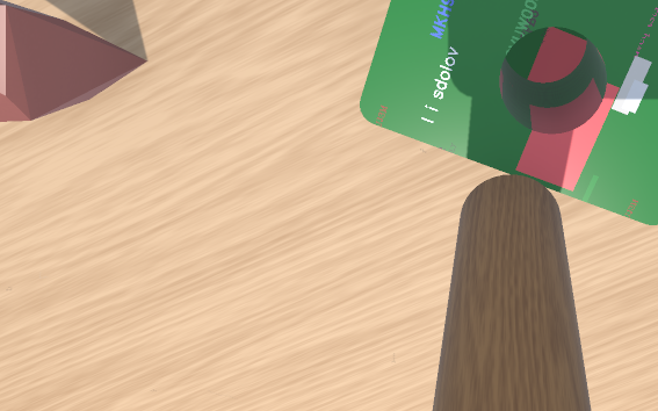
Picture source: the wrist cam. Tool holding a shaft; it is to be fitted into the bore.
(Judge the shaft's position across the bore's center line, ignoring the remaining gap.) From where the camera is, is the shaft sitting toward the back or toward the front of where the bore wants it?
back
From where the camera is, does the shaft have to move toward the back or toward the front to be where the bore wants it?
front
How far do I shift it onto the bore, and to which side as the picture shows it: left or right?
12.8 mm to the right
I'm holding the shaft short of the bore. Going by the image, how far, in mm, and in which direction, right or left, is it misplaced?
12.8 mm, left
